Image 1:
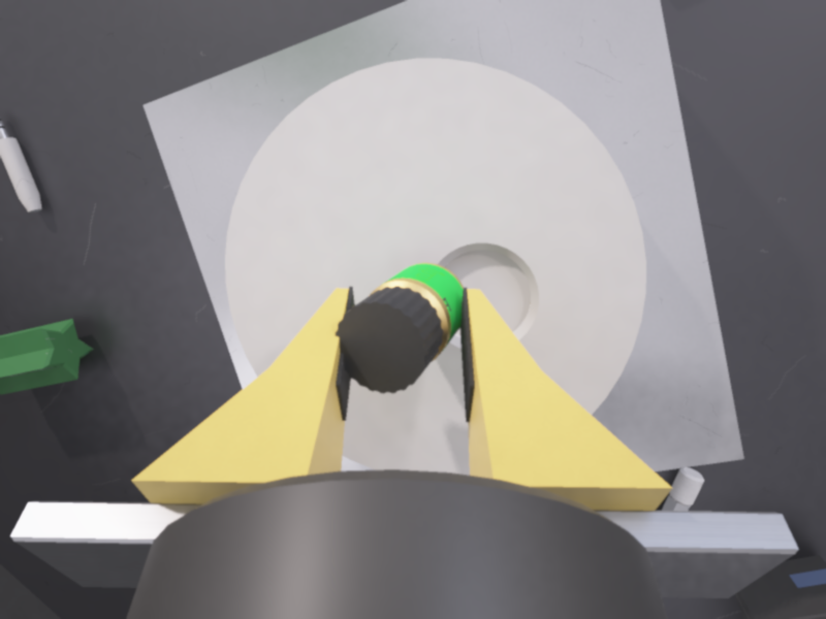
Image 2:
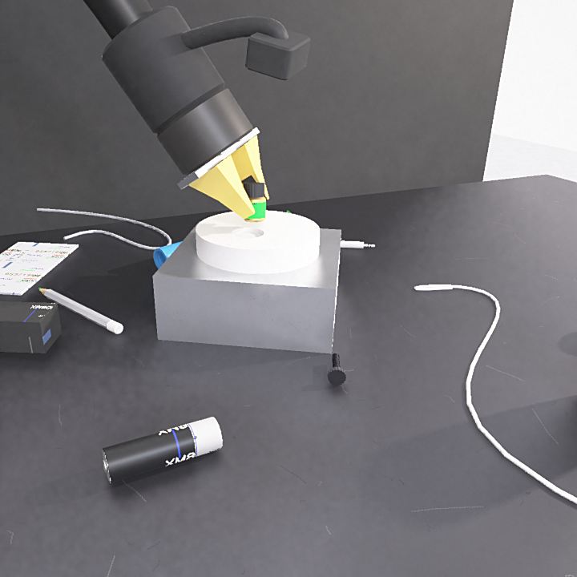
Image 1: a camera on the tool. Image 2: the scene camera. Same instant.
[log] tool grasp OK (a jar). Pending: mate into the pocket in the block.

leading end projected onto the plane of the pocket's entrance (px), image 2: (254, 229)
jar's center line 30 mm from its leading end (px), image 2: (254, 187)

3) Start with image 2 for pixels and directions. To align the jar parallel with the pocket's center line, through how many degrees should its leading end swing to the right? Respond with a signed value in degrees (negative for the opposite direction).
-1
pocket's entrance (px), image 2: (247, 232)
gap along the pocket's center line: 8 mm
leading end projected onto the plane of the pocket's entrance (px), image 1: (435, 294)

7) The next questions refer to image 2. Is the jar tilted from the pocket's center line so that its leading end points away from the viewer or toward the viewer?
toward

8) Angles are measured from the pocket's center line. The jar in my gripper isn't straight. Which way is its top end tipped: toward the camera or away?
Away from the camera.
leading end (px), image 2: (254, 221)
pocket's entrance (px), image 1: (481, 299)
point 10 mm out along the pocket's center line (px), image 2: (247, 222)
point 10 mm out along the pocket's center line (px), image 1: (478, 307)
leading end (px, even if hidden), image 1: (430, 300)

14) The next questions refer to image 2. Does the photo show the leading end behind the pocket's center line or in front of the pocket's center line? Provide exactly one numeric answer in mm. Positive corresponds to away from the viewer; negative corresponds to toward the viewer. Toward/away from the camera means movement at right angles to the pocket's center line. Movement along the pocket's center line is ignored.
11
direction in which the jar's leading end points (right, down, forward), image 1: [0.33, -0.30, 0.89]

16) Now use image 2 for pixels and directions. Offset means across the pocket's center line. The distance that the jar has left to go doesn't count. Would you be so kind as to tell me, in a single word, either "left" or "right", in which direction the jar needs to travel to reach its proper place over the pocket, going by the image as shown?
left

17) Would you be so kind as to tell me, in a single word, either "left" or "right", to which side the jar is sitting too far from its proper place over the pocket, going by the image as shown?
right
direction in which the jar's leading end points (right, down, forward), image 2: [0.00, 0.96, 0.26]
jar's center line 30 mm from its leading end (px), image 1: (386, 341)
